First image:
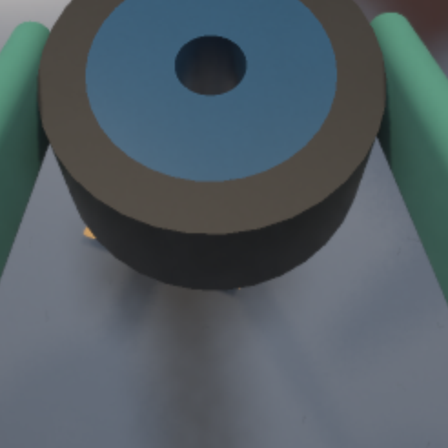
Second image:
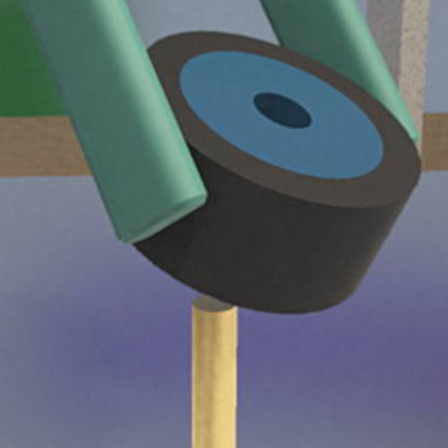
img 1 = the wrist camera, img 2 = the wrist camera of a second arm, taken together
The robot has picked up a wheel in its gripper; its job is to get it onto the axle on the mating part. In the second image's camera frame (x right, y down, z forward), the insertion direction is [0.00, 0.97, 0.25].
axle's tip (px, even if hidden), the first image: (184, 193)
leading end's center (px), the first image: (212, 140)
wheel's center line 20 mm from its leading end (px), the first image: (210, 70)
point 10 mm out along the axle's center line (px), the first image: (184, 195)
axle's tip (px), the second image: (214, 302)
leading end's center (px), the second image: (233, 215)
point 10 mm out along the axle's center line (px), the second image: (214, 250)
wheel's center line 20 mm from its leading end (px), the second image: (278, 118)
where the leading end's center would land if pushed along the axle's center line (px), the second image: (232, 325)
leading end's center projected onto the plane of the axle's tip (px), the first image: (209, 144)
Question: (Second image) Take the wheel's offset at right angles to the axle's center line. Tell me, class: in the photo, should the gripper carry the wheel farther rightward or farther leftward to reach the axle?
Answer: It should carry it farther leftward.
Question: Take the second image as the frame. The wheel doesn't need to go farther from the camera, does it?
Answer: Yes, it does.
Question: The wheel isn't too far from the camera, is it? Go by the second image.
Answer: No, it isn't.
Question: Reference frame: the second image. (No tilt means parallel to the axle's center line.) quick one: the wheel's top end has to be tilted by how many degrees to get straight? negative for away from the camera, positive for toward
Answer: -16.8°
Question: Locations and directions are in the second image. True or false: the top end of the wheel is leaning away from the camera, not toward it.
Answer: False
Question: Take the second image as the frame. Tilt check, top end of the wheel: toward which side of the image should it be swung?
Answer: Left
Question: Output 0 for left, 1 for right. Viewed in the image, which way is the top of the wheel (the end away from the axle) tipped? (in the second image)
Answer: 1
